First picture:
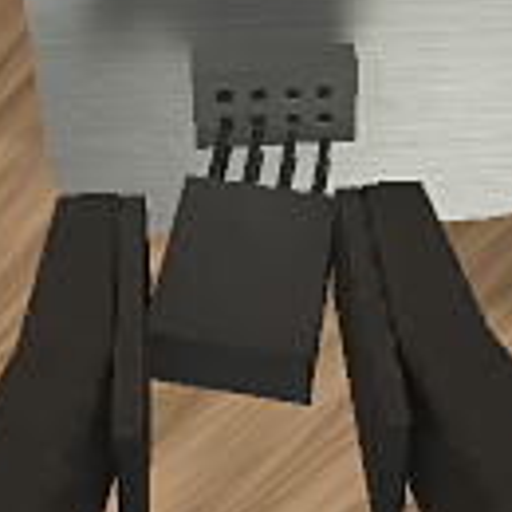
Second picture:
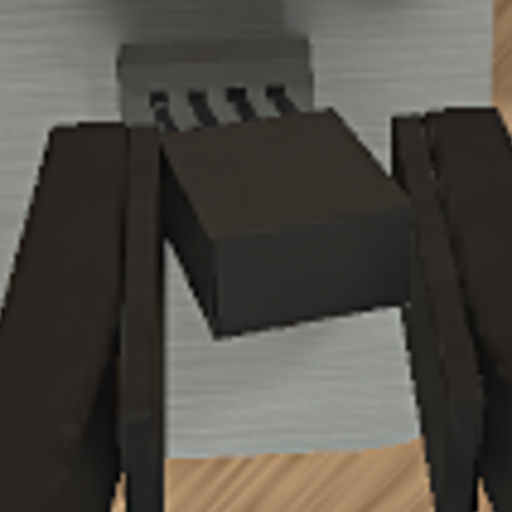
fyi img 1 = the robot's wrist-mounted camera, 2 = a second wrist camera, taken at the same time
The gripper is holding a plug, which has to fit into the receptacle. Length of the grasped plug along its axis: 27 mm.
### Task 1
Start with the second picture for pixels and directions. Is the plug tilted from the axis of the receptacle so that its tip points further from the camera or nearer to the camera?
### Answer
Further
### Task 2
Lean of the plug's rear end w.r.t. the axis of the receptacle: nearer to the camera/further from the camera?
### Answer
Nearer
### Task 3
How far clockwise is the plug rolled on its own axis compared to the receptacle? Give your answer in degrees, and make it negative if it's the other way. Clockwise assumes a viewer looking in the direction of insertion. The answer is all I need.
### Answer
1
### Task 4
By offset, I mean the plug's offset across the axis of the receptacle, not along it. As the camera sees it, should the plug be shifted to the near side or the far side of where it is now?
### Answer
the far side
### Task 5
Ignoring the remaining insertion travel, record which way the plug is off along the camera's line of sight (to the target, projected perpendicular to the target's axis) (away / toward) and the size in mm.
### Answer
Toward, 1.5 mm
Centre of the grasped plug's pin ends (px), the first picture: (275, 144)
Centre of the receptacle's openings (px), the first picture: (275, 108)
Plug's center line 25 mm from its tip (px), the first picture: (231, 350)
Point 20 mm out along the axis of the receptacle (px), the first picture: (292, 245)
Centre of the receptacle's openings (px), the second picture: (216, 114)
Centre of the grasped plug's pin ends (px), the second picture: (220, 123)
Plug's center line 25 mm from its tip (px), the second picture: (306, 259)
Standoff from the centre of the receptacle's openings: 4.1 mm
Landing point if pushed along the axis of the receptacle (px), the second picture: (219, 99)
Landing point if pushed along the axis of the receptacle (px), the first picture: (272, 119)
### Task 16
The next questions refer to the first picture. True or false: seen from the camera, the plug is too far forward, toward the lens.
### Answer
False
